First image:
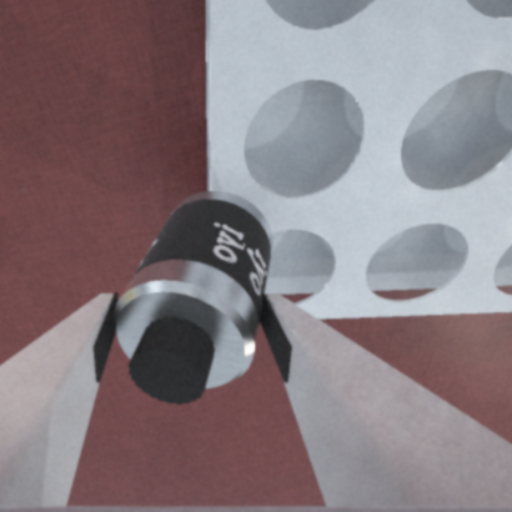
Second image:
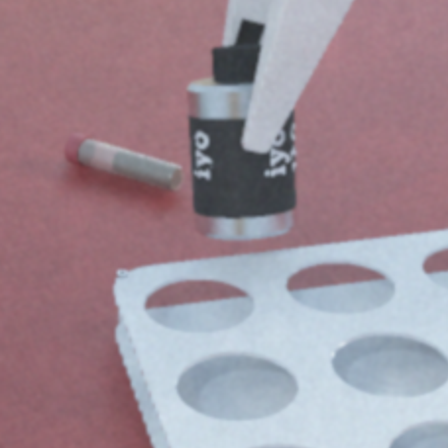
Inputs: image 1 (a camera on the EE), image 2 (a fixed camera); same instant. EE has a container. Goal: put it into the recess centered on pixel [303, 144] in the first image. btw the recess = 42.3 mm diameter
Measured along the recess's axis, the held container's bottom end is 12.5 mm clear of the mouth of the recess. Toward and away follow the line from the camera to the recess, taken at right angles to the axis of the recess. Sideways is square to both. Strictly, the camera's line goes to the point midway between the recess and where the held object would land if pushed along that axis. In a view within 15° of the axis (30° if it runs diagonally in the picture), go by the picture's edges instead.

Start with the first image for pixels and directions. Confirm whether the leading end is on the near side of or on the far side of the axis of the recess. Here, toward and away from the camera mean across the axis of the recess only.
Far side

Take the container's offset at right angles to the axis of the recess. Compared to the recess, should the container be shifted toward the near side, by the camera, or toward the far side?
Toward the near side, 17 mm.

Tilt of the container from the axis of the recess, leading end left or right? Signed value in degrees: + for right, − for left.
14.0

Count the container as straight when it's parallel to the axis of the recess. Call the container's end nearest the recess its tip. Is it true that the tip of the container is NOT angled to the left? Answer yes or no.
yes

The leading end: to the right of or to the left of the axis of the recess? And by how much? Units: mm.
Left, 40 mm

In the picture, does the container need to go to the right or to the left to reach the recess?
It needs to go to the right.
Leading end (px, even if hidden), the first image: (218, 238)
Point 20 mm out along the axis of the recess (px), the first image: (318, 165)
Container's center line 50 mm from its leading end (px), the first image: (185, 327)
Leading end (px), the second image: (245, 228)
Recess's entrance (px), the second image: (340, 285)
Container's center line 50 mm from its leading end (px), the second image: (240, 99)
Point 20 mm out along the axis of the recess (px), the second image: (344, 239)
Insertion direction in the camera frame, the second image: [0.01, 0.79, 0.61]
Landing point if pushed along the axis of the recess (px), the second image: (244, 256)
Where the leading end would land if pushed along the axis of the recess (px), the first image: (216, 222)
